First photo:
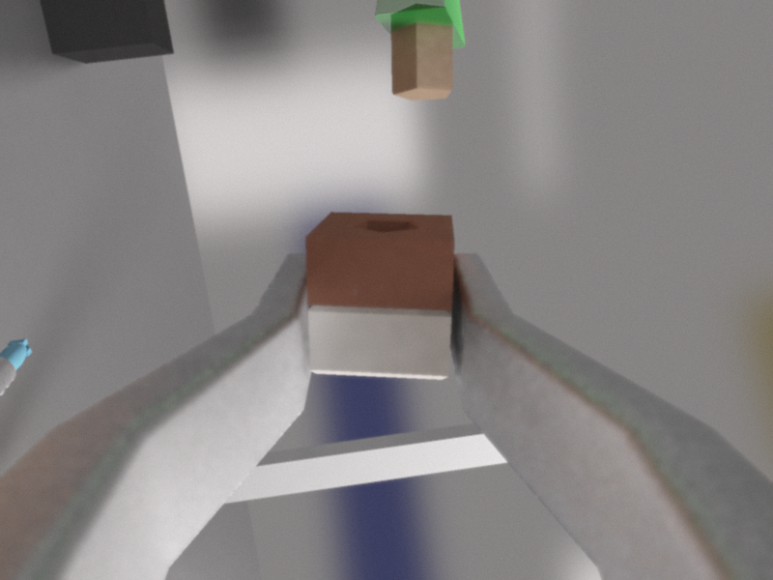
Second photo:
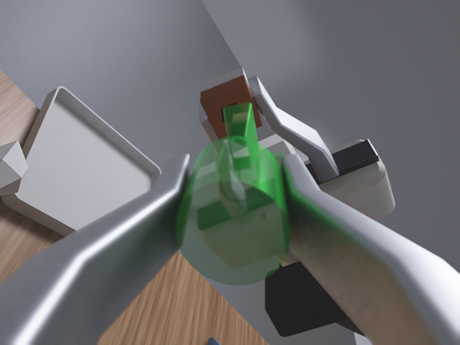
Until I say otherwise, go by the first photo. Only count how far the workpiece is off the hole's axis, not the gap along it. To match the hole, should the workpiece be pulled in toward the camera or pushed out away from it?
Pulled in
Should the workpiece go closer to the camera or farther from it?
Closer
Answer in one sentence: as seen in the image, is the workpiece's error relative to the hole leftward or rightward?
Its error is rightward.
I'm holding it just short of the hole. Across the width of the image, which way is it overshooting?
To the right.
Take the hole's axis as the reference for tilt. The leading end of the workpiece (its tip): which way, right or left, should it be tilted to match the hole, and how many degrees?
Left, 2°
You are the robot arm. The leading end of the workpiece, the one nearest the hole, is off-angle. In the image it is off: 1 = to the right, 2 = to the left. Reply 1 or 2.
1
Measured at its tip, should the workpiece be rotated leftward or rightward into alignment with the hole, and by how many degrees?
Leftward, 2°
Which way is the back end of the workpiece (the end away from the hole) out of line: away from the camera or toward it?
Away from the camera
